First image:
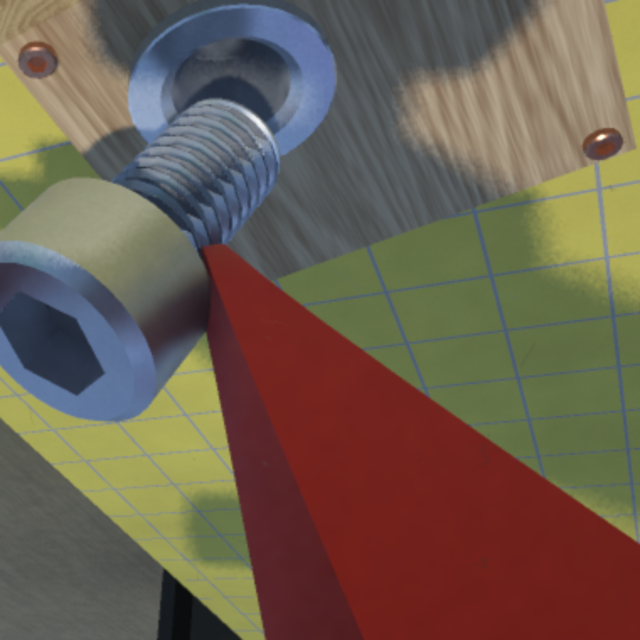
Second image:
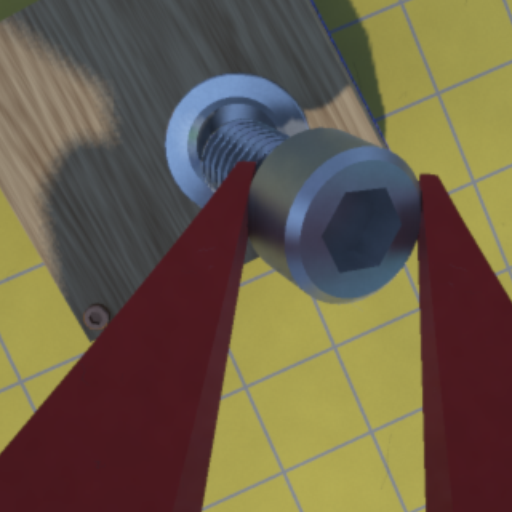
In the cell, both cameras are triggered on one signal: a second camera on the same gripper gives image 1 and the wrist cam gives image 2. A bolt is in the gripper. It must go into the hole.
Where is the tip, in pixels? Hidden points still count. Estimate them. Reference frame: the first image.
(229, 148)

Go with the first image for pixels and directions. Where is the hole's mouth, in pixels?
(231, 96)

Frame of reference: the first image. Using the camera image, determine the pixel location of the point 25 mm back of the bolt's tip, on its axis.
(152, 231)

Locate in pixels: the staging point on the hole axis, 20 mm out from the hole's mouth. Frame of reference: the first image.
(243, 173)

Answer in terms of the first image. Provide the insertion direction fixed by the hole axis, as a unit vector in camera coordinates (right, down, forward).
[0.00, -0.76, 0.64]

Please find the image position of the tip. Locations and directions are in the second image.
(237, 158)

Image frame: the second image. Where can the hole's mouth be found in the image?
(237, 147)

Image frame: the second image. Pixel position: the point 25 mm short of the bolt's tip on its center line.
(290, 188)

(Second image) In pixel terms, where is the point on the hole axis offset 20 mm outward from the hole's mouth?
(226, 160)

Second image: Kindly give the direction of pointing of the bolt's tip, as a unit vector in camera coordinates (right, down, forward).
[-0.52, -0.24, 0.82]

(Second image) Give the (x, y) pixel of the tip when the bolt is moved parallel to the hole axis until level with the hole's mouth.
(244, 148)

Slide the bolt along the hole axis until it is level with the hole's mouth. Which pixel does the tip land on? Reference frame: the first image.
(221, 94)

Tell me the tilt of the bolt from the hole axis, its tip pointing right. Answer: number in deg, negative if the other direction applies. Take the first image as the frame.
31

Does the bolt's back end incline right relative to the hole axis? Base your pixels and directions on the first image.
no

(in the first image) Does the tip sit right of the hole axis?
no

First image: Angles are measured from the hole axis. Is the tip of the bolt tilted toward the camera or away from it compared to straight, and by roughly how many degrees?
Away from the camera, 13°

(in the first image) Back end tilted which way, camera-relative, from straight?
Toward the camera.

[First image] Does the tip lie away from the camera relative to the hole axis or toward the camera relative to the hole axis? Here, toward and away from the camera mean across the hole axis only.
toward

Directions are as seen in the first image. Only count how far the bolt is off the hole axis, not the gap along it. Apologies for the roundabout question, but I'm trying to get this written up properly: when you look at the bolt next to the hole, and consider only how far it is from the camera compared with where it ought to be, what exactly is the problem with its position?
It's too close to the camera

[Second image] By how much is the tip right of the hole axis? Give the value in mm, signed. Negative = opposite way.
1.8

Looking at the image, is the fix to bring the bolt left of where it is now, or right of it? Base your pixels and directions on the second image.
The fix is to bring it left.
